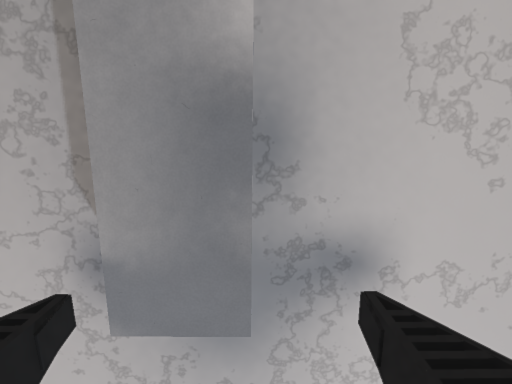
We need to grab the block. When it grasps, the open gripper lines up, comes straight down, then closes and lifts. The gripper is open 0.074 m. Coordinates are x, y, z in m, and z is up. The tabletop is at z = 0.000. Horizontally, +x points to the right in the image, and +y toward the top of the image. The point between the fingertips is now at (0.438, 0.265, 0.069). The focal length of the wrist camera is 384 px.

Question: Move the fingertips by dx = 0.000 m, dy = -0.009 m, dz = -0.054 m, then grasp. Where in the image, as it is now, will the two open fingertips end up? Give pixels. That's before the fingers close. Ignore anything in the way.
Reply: (138, 252) and (322, 250)

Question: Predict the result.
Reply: A finger hits the block on the way in.

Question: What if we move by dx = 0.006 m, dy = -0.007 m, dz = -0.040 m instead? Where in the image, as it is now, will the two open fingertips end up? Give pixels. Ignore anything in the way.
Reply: (142, 263) and (345, 261)

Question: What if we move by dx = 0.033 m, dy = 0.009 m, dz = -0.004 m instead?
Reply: (200, 270) and (481, 267)
